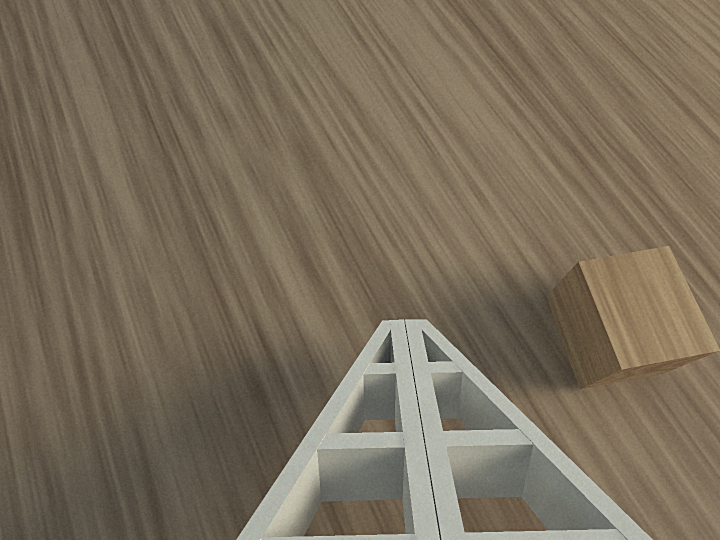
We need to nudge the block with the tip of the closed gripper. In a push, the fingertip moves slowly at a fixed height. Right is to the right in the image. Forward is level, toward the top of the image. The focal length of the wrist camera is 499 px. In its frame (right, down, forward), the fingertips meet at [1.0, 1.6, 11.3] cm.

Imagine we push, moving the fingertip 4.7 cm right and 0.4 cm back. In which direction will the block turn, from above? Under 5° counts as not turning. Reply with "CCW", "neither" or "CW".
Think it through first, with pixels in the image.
The push goes from [403, 341] to [613, 356].
In the image, it goes mostly right.
The center of mass is at [622, 320]. Projected to the push's height, it's at [631, 314].
The push's line passes below the center of mass.
Pushing right, below the center of mass, turns it counterclockwise.
Answer: CCW
